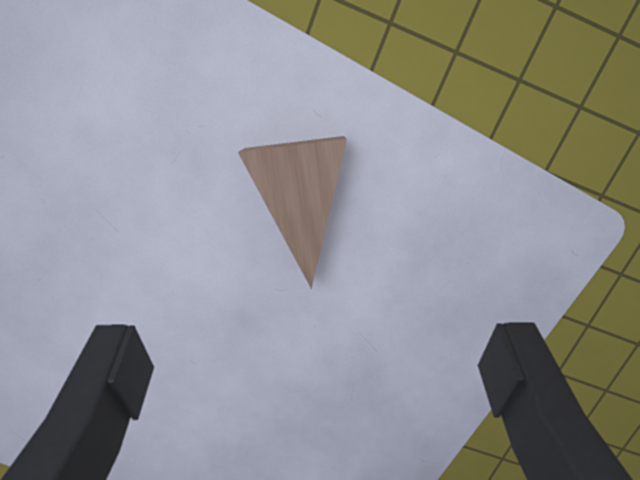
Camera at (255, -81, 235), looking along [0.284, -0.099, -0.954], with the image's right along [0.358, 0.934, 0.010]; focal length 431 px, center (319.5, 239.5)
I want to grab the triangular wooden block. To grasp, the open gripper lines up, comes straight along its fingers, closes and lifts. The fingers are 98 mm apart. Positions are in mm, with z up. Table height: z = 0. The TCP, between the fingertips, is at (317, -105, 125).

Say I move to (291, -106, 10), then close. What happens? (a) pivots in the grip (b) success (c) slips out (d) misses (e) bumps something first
b
